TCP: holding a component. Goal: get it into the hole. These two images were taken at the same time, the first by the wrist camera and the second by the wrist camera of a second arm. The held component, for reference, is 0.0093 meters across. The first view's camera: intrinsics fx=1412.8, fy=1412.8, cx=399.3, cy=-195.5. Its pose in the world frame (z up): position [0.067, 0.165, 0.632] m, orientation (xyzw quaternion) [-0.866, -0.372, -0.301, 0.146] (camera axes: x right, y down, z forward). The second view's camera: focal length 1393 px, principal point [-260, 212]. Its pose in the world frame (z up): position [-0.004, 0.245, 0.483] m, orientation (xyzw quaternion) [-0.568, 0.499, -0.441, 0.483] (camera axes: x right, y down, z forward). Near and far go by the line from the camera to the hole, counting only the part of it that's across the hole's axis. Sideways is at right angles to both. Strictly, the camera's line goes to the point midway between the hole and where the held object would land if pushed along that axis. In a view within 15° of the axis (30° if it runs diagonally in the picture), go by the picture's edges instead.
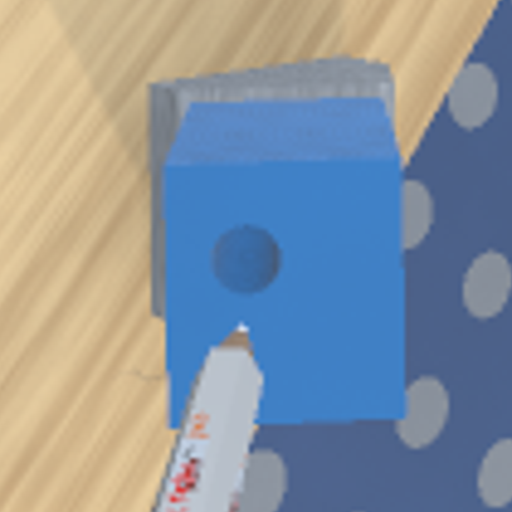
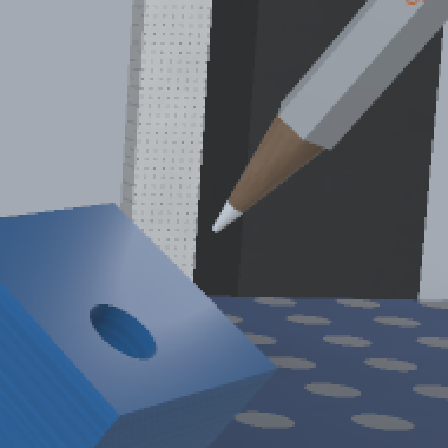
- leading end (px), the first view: [242, 328]
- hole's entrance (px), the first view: [246, 260]
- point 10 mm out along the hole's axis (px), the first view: [243, 279]
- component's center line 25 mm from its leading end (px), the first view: [224, 393]
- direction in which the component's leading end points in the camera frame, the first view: [-0.02, 0.03, 1.00]
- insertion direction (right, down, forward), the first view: [-0.07, 0.02, 1.00]
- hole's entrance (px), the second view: [123, 331]
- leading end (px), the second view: [214, 230]
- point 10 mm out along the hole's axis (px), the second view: [160, 283]
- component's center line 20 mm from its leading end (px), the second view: [306, 125]
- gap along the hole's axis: 19.8 mm
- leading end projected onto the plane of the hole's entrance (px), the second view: [138, 326]
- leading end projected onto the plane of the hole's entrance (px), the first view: [247, 285]

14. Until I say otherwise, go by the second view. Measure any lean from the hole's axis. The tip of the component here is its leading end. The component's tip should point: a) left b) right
b

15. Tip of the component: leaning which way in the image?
Left

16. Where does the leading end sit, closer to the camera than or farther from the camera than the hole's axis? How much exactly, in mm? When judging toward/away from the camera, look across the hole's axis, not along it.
3.9 mm farther

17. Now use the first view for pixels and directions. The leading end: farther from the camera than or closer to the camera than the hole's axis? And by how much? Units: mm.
4.1 mm farther
